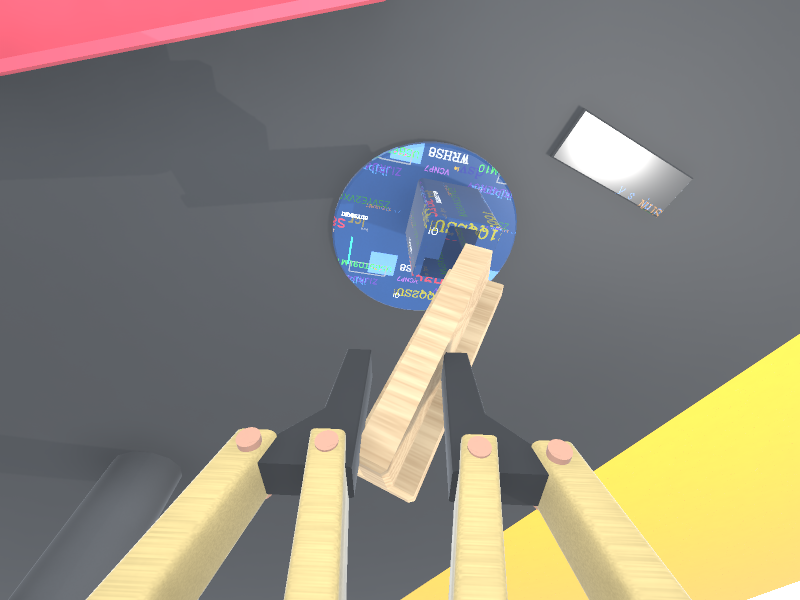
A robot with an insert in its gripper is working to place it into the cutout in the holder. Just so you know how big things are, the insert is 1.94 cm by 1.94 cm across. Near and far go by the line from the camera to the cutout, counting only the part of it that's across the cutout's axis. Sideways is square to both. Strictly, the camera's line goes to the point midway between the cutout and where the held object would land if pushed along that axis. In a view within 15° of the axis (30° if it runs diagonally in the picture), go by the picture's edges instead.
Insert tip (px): (478, 265)
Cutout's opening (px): (455, 255)
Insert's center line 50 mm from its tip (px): (414, 394)
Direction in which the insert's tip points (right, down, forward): [0.44, -0.72, 0.54]
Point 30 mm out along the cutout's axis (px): (472, 305)
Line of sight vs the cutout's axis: 32°
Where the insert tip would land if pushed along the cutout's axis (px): (469, 245)
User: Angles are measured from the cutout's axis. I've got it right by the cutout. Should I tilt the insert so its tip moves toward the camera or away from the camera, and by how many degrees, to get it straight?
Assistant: Tip away from the camera, 4°
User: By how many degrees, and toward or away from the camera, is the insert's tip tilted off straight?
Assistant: 4 degrees, toward the camera.
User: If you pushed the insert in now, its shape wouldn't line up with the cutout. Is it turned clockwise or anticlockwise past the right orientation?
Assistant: It's turned anticlockwise past it.
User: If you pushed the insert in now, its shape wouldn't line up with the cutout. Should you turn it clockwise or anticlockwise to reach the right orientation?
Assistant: Turn it clockwise.
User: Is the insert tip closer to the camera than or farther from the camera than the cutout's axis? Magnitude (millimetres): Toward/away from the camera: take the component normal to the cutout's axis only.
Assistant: Closer, 2 mm
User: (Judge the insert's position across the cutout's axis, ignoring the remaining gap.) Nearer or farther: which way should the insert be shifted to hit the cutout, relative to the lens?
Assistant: Farther
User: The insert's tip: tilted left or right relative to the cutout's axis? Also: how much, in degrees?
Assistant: Right, 34°
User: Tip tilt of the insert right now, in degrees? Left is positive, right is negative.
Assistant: -34°
